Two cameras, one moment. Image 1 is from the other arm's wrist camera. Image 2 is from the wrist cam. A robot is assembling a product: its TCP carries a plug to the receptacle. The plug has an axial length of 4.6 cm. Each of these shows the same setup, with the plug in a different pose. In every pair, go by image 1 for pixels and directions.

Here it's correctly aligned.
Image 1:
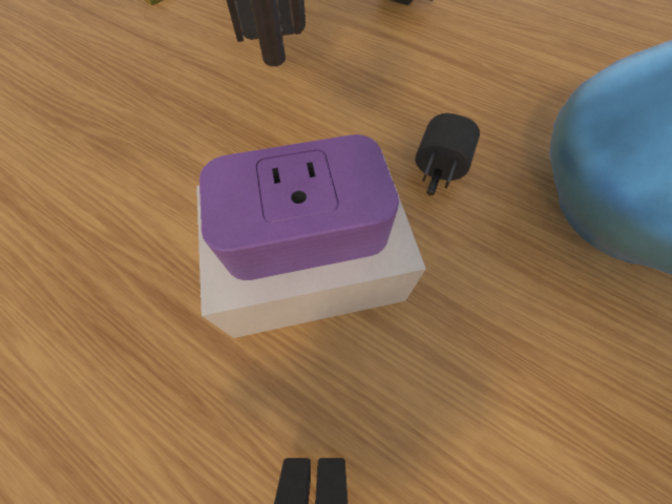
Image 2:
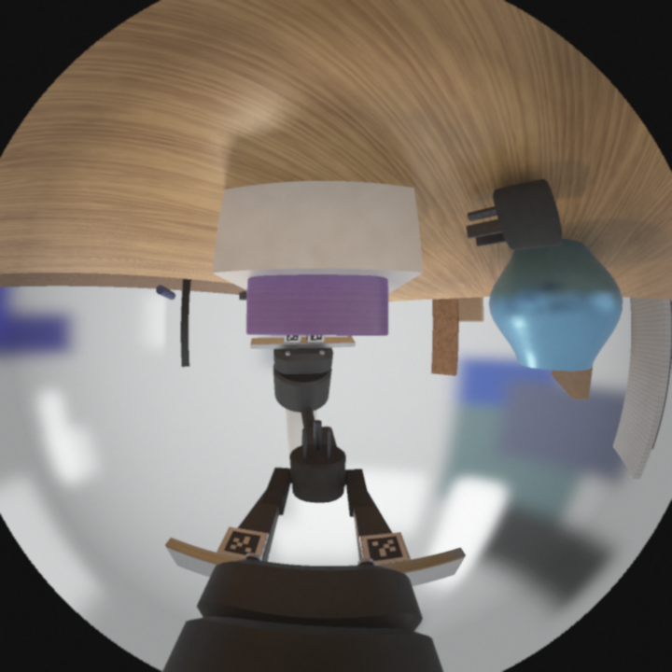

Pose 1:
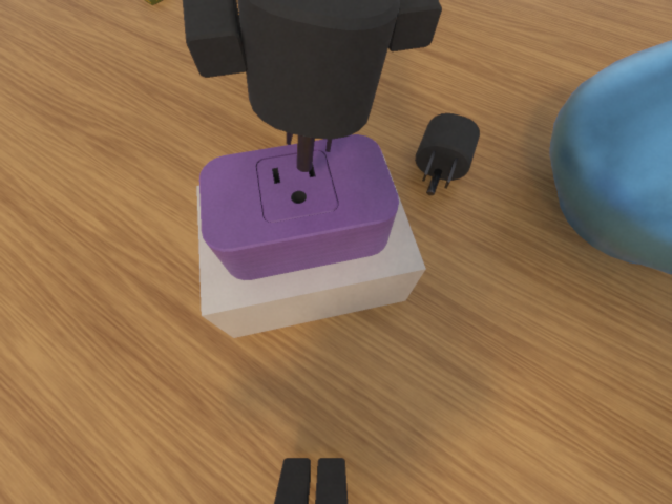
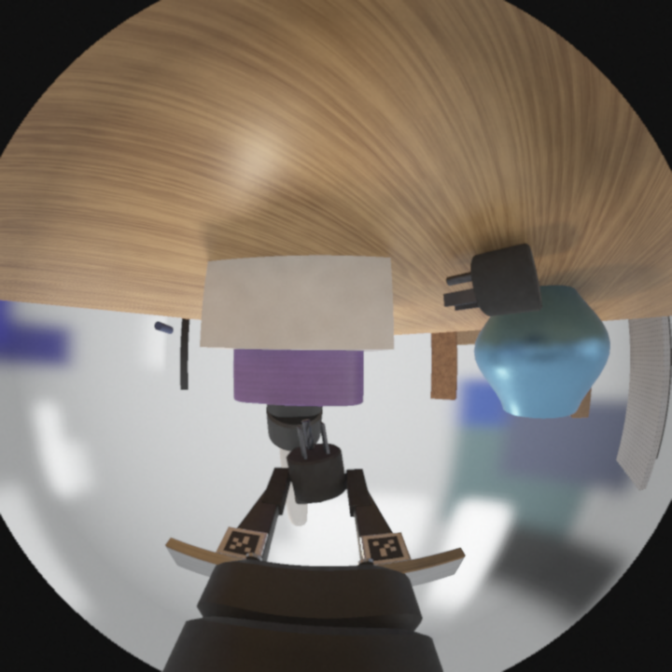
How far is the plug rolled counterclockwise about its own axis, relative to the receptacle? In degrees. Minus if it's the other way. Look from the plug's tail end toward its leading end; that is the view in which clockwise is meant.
-19
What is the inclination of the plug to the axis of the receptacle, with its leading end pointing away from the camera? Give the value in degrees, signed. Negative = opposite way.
-1
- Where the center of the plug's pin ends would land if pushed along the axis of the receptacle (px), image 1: (310, 180)
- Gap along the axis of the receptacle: 13.5 mm

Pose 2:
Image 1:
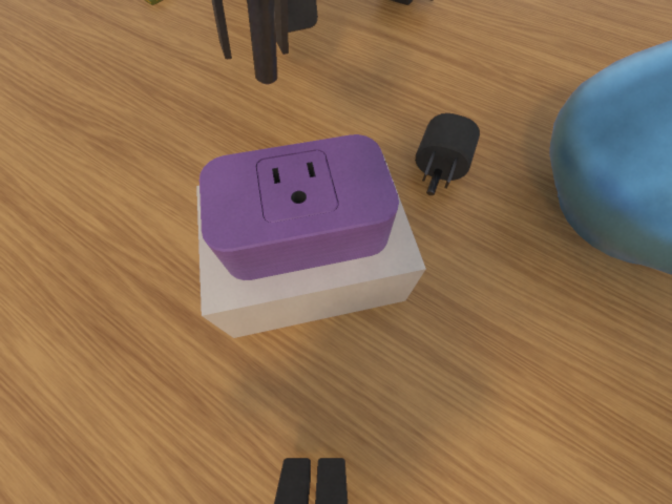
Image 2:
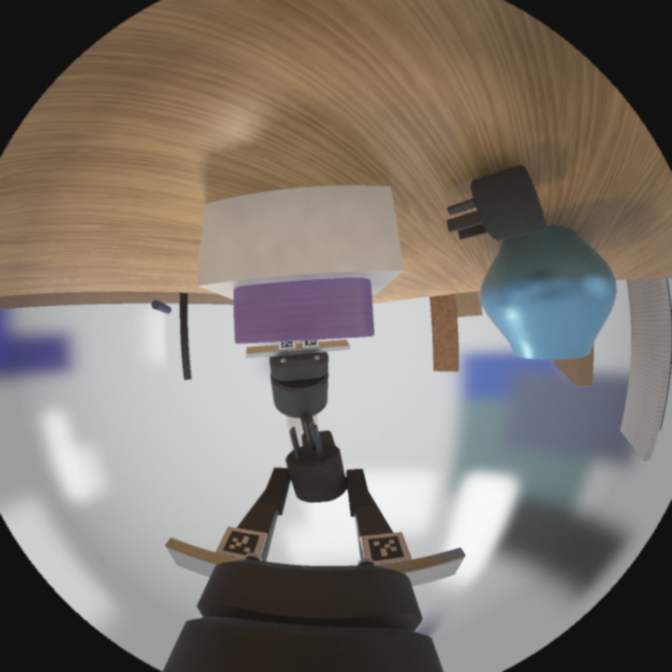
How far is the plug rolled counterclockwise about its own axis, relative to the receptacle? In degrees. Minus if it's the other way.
8
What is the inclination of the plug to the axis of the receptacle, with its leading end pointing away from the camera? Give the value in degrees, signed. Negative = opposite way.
-2
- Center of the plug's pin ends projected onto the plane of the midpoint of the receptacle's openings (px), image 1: (287, 190)
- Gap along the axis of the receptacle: 45.9 mm

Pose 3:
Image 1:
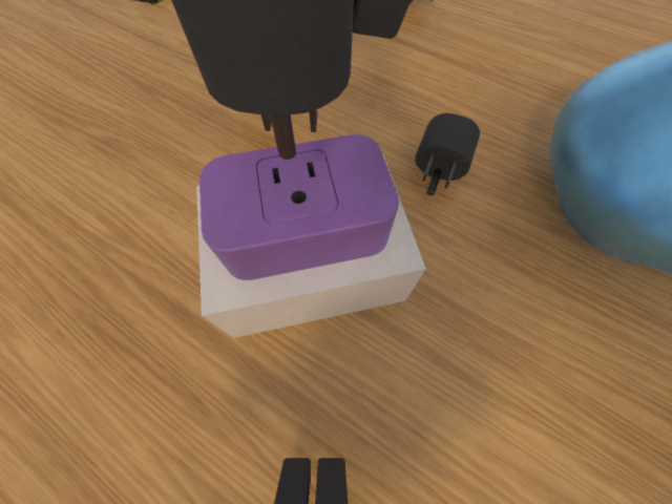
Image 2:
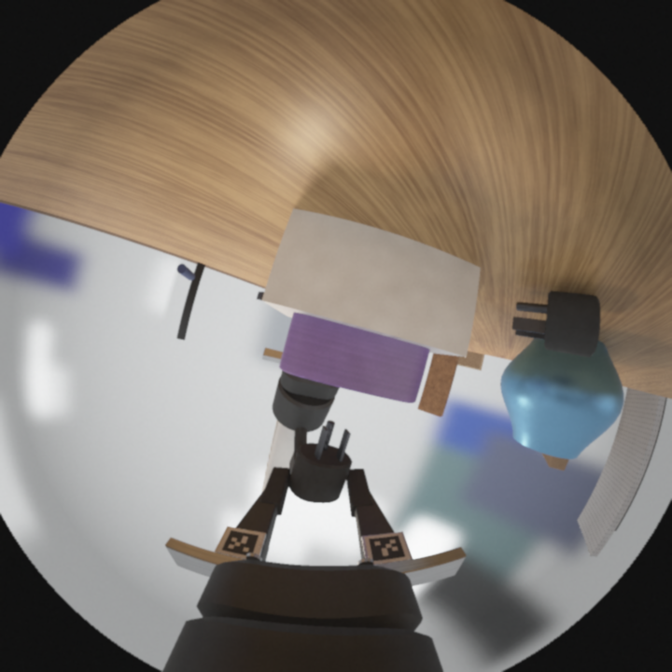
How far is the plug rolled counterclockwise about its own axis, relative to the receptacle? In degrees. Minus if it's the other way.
-15
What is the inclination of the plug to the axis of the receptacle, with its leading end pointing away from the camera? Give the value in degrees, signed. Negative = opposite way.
0
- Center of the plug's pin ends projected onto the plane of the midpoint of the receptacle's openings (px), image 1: (299, 194)
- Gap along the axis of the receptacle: 25.8 mm

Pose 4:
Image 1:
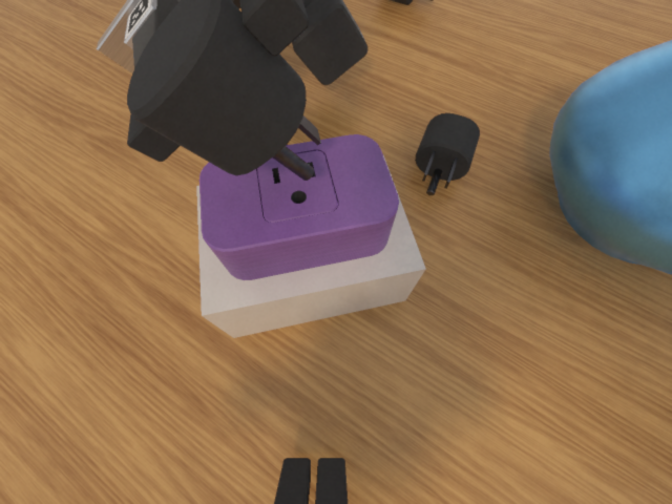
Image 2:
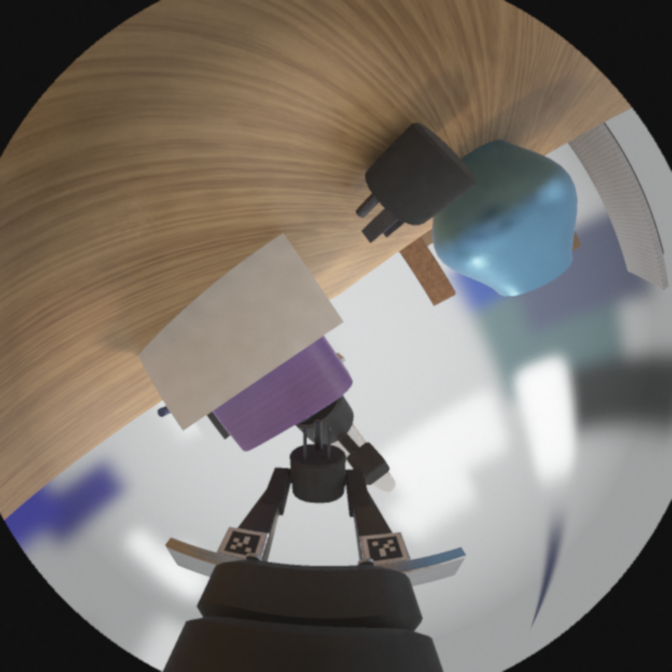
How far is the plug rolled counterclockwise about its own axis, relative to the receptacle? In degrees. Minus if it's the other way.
0
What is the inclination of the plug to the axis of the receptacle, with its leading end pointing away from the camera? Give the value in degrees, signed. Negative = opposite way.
0
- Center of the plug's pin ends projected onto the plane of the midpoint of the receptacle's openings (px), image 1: (308, 185)
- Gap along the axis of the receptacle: 12.5 mm

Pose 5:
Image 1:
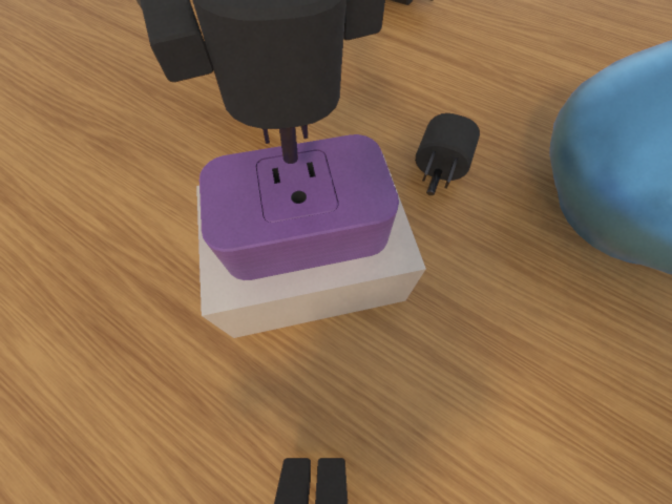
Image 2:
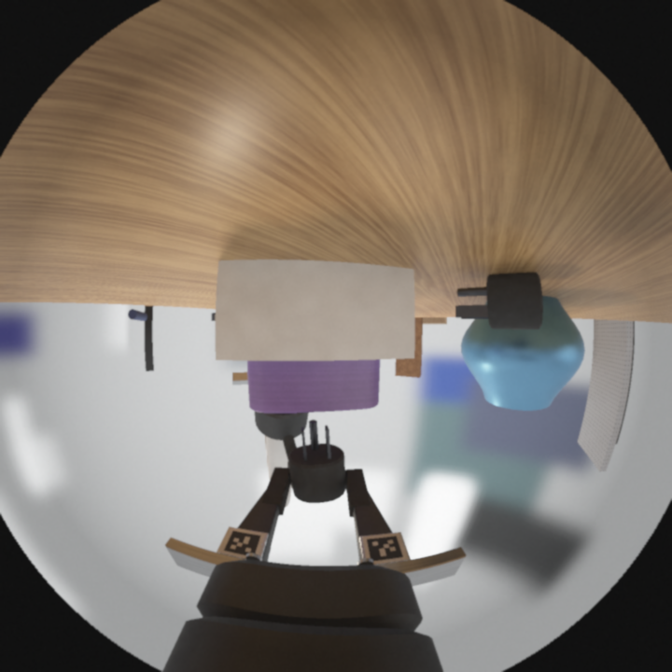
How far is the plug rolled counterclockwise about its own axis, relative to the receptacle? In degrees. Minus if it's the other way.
0
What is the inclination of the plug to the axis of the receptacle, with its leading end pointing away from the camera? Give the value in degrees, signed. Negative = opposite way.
-1
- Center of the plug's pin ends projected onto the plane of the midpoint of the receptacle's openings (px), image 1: (292, 169)
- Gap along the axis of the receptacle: 11.6 mm
